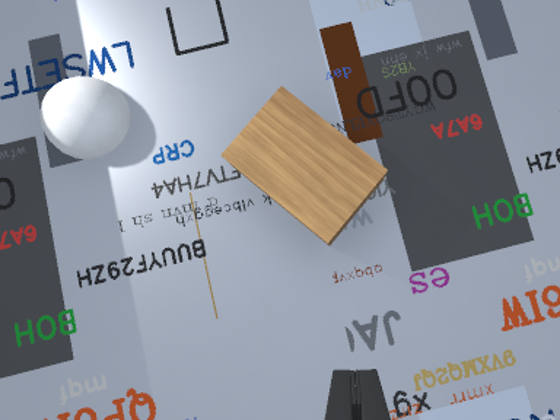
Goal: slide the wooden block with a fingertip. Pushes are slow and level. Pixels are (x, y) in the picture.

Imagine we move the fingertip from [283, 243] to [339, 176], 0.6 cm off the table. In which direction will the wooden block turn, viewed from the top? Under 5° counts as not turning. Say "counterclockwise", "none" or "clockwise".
counterclockwise
